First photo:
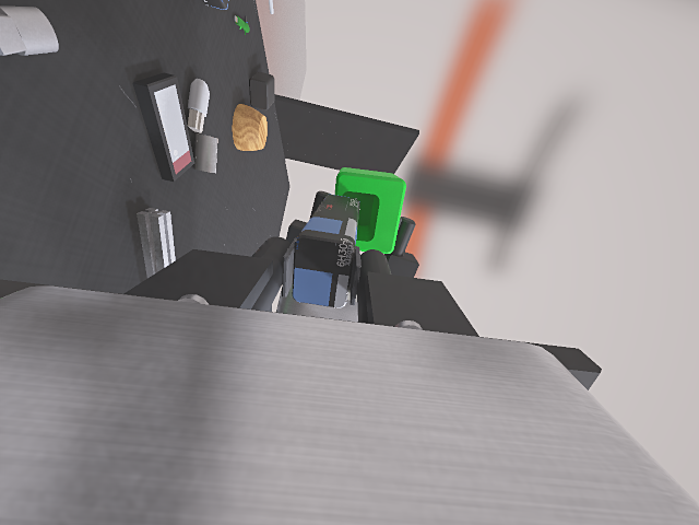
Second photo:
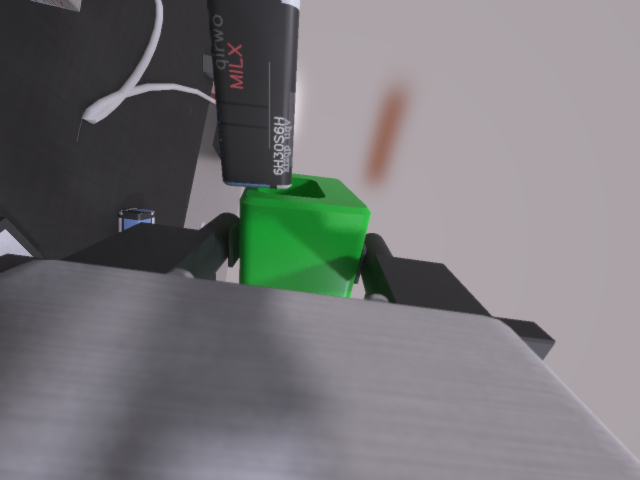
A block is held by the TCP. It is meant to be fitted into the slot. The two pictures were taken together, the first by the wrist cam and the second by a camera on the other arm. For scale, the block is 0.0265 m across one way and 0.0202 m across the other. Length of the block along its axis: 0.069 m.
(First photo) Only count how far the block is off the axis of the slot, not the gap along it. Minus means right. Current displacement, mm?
11 mm
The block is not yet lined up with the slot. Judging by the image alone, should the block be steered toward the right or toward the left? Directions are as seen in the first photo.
Toward the right
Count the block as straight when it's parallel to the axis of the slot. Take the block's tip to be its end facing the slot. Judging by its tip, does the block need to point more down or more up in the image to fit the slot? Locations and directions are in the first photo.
down
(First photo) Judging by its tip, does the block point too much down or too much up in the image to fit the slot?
up
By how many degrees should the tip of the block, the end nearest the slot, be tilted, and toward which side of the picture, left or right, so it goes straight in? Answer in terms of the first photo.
3° to the left
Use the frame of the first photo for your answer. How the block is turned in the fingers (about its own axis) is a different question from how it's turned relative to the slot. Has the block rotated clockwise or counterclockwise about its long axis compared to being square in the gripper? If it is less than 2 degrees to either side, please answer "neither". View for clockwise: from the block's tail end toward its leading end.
neither
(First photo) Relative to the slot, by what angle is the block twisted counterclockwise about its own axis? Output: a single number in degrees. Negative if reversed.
-1
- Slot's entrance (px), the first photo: (358, 217)
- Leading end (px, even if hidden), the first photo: (340, 218)
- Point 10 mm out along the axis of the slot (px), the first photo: (358, 221)
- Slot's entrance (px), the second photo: (290, 184)
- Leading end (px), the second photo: (260, 177)
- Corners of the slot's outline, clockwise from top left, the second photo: (261, 173), (315, 179), (328, 199), (255, 192)
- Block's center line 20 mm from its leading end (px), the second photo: (259, 110)
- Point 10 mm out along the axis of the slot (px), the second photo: (293, 155)
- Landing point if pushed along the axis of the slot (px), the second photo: (260, 182)
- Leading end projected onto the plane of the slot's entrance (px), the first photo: (340, 217)
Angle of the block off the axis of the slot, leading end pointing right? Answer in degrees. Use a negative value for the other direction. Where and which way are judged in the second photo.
3
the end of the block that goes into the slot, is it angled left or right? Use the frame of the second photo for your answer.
right
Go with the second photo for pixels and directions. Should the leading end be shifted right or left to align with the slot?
Right
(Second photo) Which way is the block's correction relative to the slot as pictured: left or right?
Right
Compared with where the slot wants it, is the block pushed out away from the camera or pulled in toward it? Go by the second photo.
Pulled in
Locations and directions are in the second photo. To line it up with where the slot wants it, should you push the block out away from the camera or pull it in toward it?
Push out
